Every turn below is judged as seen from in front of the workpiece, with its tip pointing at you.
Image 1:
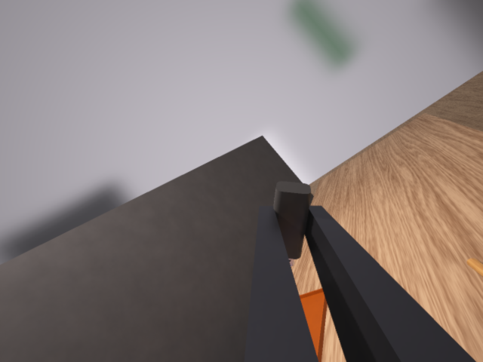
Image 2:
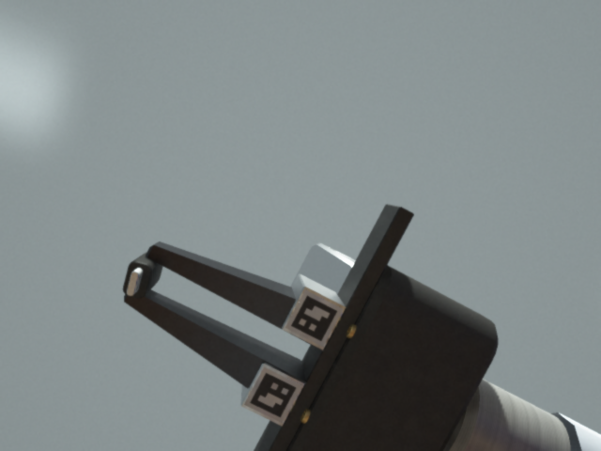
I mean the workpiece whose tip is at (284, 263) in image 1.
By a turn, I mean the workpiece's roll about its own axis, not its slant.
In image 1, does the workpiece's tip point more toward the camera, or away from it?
away
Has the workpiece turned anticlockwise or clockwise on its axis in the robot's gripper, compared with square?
anticlockwise
